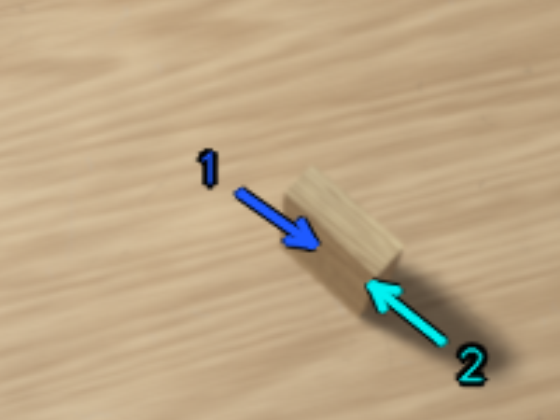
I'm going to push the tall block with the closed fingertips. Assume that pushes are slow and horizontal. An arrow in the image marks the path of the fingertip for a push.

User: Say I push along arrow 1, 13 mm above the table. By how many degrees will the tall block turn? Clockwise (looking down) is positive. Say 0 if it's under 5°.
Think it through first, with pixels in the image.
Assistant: The push goes from (240, 193) to (312, 244).
In the image, it goes mostly right.
The center of mass is at (337, 246). Projected to the push's height, it's at (333, 262).
The push's line passes through the center of mass.
Pushing right, through the center of mass, slides it with almost no turn.
Answer: 0
